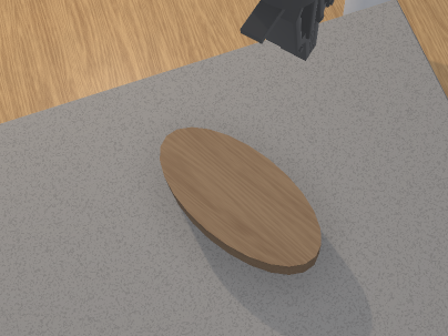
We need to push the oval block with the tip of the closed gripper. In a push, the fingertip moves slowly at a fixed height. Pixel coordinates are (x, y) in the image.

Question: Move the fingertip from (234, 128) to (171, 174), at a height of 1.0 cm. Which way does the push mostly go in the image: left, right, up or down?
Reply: left

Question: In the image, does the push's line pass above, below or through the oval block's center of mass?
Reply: Above it

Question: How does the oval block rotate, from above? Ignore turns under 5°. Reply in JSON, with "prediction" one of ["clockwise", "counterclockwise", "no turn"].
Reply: {"prediction": "counterclockwise"}
